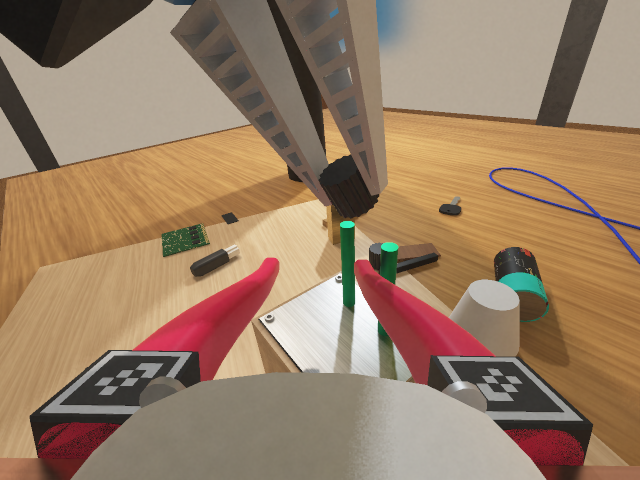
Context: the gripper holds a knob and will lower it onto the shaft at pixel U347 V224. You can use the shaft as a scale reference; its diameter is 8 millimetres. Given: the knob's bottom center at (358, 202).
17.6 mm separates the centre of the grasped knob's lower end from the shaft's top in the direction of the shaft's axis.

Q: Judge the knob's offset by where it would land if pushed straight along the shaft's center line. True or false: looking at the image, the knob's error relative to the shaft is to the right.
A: True
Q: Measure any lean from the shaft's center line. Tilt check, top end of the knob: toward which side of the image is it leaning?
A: Left
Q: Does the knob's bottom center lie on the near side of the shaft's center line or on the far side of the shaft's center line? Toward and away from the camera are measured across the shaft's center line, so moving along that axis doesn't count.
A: Near side
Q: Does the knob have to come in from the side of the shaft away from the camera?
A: No
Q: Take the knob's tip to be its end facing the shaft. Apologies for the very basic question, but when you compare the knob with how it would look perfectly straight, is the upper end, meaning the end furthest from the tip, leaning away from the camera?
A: No
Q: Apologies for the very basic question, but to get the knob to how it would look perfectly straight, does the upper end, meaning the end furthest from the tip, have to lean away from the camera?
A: Yes
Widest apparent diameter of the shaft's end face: 15 px
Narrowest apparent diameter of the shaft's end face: 7 px
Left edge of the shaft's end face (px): (339, 224)
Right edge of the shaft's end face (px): (354, 224)
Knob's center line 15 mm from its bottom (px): (344, 178)
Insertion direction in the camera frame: [0.07, 0.85, 0.53]
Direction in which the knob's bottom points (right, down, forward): [0.48, 0.64, 0.59]
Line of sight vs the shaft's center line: 61 degrees
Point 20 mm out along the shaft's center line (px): (346, 190)
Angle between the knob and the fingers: 17 degrees
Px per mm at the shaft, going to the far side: 0.9
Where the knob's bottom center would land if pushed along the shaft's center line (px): (358, 233)
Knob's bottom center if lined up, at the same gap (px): (346, 194)
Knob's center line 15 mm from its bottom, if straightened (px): (358, 172)
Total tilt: 27 degrees
